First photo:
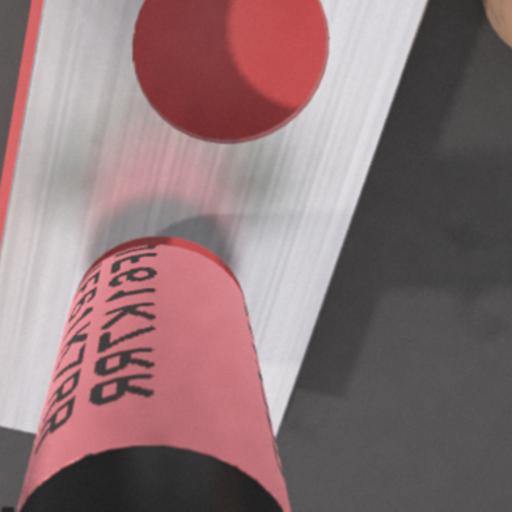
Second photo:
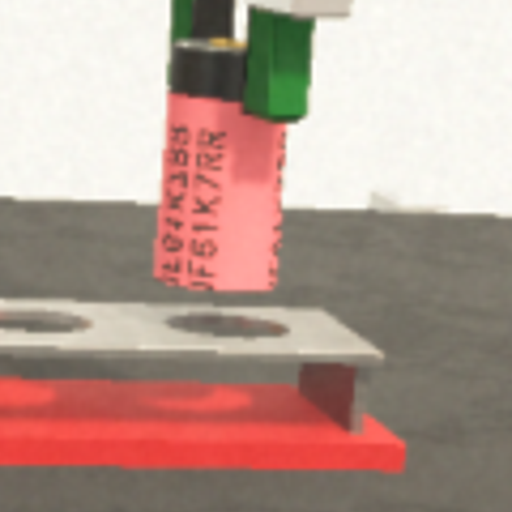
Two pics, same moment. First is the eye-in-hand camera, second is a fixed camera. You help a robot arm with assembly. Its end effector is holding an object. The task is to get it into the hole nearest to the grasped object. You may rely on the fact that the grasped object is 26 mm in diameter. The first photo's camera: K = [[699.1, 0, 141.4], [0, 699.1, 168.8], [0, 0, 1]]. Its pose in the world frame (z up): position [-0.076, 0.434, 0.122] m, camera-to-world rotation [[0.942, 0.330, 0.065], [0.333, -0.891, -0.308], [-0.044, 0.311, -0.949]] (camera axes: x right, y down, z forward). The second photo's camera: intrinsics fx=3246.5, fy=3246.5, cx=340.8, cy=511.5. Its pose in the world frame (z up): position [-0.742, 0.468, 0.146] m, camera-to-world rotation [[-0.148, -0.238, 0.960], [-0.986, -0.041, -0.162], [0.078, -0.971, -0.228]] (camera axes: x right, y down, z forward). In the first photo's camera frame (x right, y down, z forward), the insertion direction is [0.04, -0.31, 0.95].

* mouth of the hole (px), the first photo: (159, 315)
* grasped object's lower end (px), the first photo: (158, 326)
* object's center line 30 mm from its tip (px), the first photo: (154, 481)
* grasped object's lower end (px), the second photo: (214, 281)
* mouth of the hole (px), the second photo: (227, 325)
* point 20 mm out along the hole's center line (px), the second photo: (234, 233)
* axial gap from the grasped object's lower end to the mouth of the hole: 9.7 mm
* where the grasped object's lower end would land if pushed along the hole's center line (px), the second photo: (211, 326)
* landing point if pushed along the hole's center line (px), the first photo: (159, 293)
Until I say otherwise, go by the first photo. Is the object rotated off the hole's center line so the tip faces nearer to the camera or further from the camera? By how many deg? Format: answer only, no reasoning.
nearer, 1°
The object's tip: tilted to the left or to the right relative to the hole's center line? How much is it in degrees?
left, 1°
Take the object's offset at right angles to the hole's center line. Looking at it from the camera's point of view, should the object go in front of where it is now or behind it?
behind
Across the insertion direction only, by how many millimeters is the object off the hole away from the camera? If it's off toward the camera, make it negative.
-3.8 mm
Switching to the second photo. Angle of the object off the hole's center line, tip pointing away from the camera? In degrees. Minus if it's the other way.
-1
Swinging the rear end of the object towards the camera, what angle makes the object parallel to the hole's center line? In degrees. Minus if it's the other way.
1
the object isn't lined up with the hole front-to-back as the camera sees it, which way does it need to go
back, away from the camera
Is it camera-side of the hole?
Yes.
